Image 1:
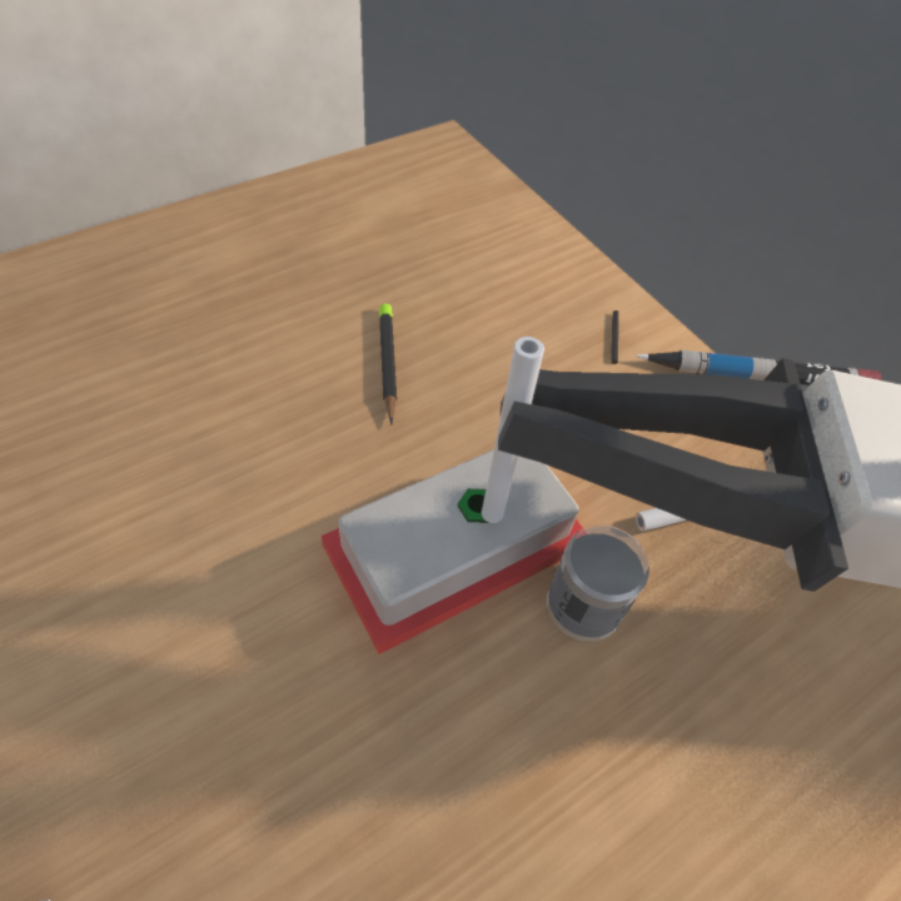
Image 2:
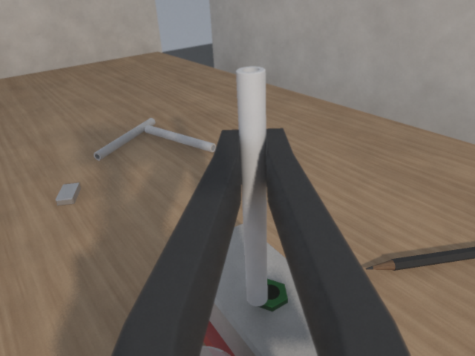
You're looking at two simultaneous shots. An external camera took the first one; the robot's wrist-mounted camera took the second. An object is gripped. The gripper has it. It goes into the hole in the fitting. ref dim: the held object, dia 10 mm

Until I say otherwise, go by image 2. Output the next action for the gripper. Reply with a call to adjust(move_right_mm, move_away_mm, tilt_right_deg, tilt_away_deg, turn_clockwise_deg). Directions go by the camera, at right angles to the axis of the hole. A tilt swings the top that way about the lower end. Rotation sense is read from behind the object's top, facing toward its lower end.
adjust(6.2, 6.8, 0, 0, 0)
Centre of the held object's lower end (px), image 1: [492, 513]
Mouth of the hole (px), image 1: [478, 503]
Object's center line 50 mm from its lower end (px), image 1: [506, 449]
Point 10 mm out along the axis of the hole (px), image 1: [480, 491]
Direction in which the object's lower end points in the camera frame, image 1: [-0.06, 0.58, 0.81]
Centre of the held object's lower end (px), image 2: [257, 298]
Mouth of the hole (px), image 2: [269, 291]
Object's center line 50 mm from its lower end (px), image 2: [254, 212]
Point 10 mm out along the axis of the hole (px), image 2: [269, 277]
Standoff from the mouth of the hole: 3.0 mm
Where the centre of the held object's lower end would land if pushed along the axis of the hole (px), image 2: [257, 302]
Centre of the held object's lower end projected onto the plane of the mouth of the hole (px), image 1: [491, 516]
